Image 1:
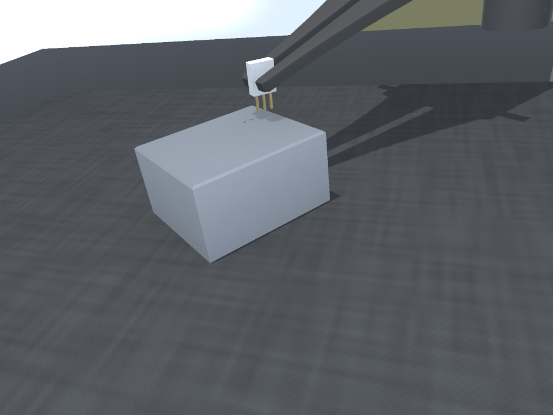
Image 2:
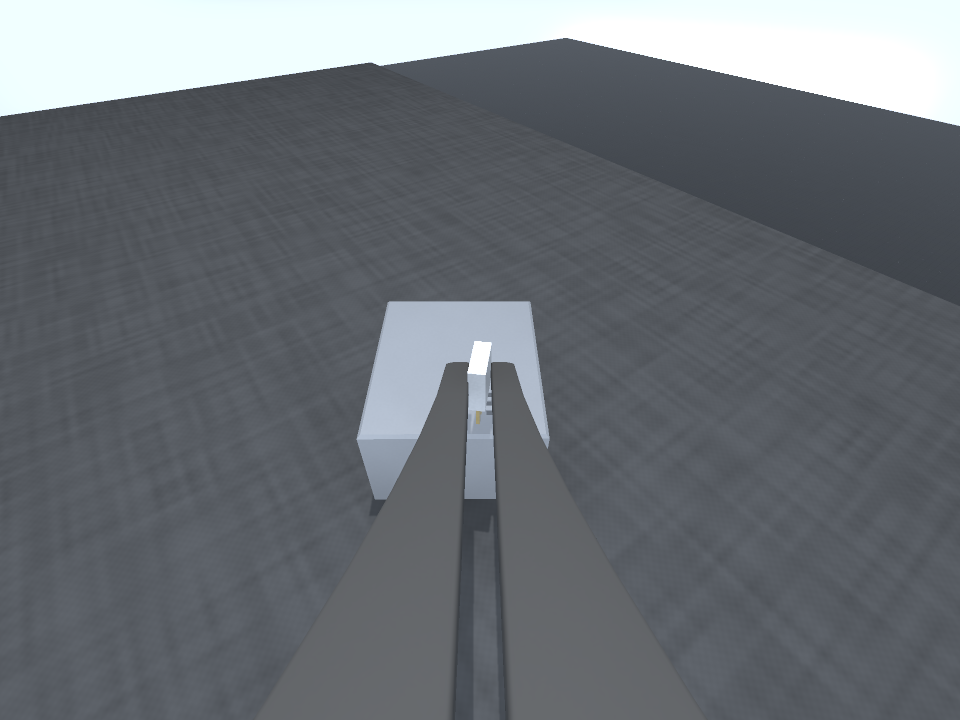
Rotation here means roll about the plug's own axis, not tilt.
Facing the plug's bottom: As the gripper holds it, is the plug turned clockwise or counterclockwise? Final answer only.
counterclockwise

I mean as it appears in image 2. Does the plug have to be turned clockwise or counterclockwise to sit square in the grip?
counterclockwise
